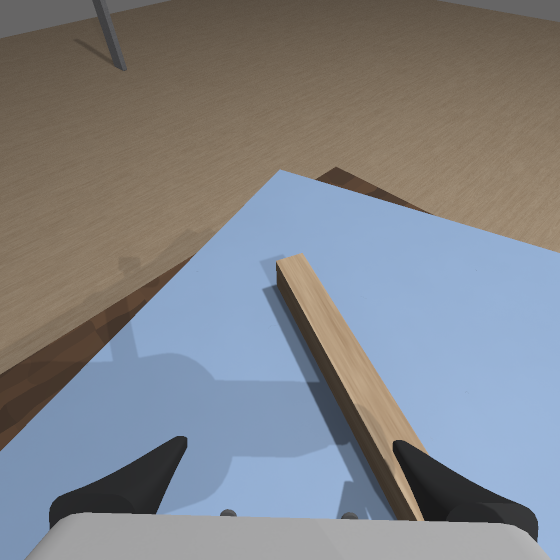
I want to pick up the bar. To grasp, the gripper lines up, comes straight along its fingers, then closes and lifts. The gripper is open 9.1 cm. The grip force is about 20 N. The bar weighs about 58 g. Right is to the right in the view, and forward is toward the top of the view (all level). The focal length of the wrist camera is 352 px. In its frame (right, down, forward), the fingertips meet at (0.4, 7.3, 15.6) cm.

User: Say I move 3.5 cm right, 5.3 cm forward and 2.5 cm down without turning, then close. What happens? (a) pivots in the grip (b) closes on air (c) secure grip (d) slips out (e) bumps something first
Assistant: c
